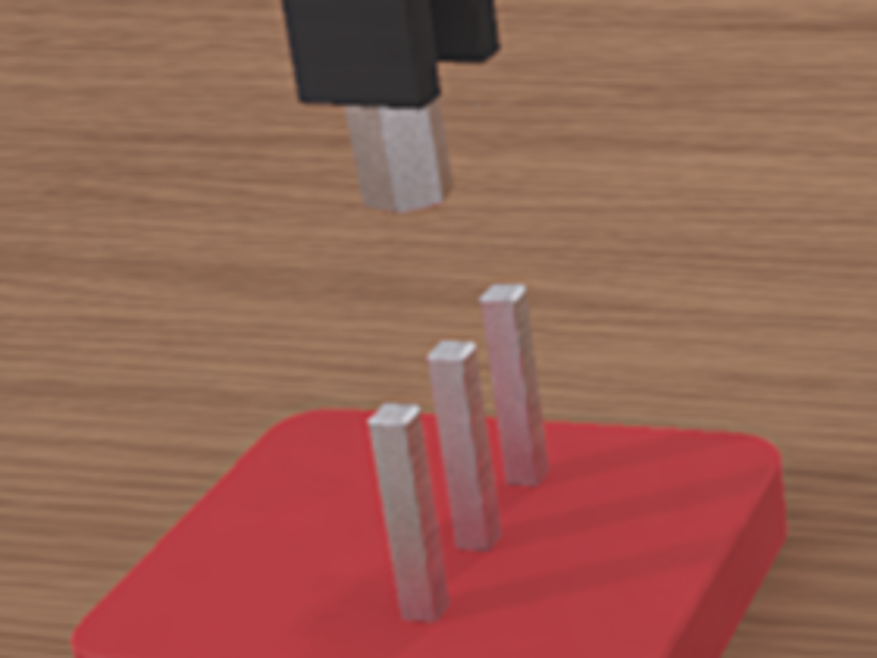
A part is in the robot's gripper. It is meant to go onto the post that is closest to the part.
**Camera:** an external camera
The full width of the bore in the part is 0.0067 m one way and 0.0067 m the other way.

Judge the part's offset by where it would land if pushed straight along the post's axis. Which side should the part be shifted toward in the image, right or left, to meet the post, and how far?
Right, 3.0 mm
